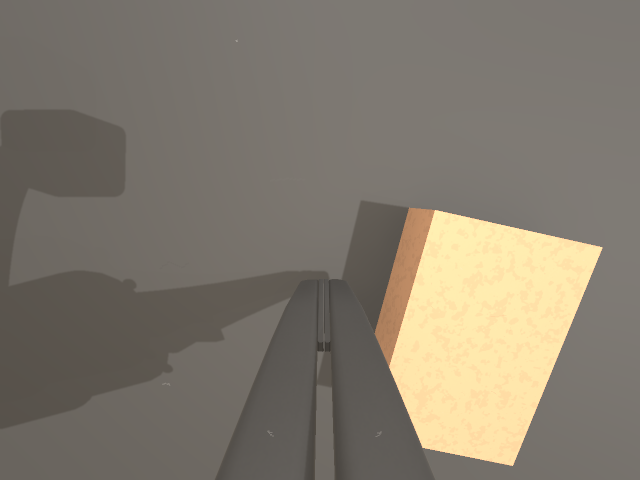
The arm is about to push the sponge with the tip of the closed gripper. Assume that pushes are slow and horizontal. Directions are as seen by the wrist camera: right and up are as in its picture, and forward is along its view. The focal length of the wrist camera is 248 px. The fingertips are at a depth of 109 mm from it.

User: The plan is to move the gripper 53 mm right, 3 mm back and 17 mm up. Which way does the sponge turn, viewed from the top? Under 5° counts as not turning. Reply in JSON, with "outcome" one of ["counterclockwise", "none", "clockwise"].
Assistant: {"outcome": "clockwise"}

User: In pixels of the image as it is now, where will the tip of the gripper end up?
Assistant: [447, 243]
